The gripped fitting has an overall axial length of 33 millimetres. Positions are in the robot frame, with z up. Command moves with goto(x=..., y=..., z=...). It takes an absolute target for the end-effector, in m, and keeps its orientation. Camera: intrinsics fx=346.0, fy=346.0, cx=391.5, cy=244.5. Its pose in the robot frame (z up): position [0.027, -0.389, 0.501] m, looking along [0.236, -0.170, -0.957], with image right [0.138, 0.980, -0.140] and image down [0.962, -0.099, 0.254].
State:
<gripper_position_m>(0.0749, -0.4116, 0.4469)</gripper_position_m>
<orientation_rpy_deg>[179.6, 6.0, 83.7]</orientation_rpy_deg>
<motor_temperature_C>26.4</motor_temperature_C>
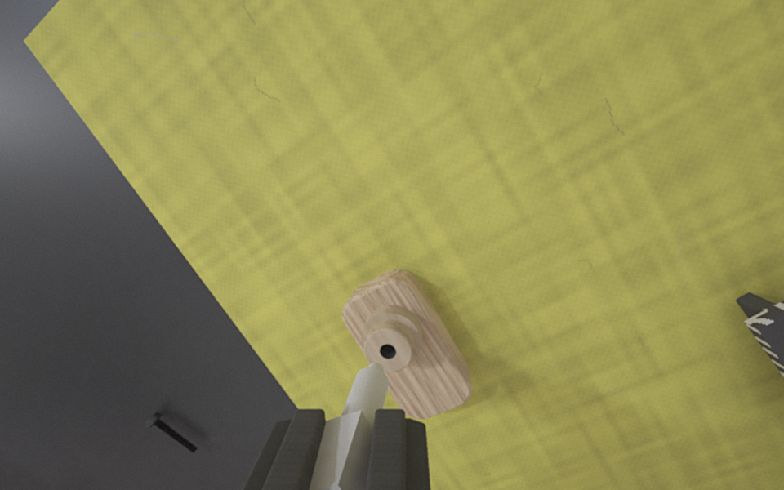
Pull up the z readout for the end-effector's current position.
0.4469
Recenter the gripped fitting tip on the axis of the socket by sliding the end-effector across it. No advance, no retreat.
goto(x=0.0764, y=-0.4104, z=0.4469)
